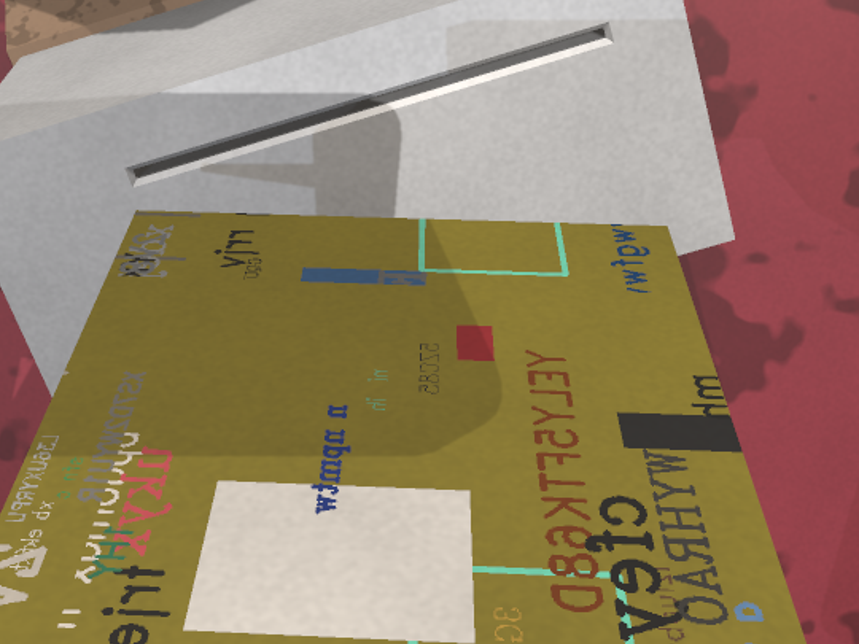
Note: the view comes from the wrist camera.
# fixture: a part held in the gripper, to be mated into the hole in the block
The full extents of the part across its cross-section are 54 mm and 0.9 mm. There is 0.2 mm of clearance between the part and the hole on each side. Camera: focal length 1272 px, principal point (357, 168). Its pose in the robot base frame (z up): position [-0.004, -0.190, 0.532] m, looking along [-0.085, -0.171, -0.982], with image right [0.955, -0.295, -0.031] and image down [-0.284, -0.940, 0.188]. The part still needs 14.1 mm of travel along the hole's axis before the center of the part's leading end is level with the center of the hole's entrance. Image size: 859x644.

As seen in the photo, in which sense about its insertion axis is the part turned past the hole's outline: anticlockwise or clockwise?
clockwise

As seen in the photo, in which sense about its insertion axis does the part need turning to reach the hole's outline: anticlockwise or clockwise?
anticlockwise

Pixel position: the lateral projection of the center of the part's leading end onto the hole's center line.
(370, 151)

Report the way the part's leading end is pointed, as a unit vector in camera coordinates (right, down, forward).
[0.06, -0.45, 0.89]

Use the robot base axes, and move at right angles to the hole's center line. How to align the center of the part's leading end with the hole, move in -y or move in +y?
+y

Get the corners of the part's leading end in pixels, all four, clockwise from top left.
(149, 209), (653, 224), (652, 232), (150, 217)

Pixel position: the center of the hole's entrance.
(366, 106)

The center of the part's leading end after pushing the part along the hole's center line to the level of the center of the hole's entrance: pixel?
(392, 170)

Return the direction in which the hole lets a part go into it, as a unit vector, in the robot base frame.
[0.00, 0.19, -0.98]

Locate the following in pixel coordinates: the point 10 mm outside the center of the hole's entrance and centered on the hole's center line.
(369, 137)

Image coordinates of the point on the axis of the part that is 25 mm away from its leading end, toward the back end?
(391, 363)

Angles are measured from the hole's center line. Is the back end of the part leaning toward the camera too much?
No

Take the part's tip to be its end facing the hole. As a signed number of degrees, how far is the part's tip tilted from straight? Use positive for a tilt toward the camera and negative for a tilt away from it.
+4°

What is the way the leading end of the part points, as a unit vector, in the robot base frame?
[0.10, 0.25, -0.96]

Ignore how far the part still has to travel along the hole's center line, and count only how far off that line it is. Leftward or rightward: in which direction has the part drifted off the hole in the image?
Rightward

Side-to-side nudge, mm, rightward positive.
-2.0 mm

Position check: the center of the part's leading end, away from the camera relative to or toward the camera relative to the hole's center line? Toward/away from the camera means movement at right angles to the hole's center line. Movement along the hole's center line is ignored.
Away

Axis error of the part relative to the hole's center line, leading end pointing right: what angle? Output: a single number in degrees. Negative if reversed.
5

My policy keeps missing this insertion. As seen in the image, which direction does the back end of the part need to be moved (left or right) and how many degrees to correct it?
Right, 5 degrees

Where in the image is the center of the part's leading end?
(399, 220)

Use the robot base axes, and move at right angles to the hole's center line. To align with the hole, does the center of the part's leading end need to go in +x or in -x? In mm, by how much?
0.6 mm -x

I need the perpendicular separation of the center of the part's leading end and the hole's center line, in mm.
8.1
